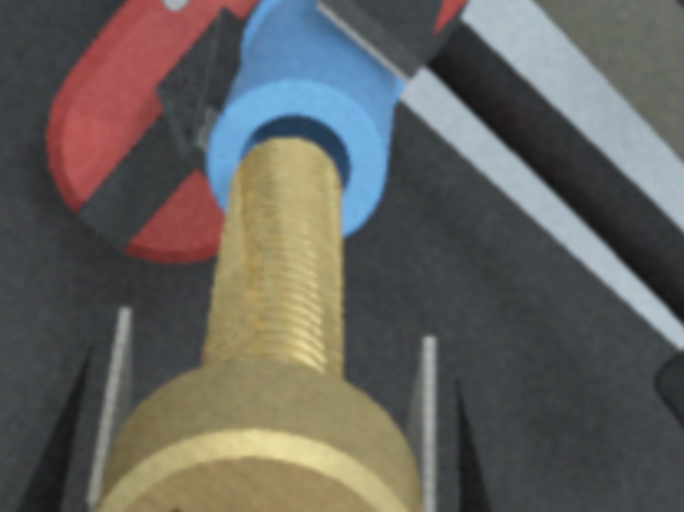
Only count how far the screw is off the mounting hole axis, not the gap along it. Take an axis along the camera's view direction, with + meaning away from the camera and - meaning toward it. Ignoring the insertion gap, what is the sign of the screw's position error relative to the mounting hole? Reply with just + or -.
-

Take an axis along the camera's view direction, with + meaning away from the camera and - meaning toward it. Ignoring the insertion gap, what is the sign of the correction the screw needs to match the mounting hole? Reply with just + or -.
+

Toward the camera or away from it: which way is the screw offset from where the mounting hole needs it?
Toward

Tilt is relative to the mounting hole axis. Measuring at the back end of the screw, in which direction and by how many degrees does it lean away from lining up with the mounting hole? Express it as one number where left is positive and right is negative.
-3.9°

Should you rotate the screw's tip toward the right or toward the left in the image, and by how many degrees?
Toward the right, 3.9°
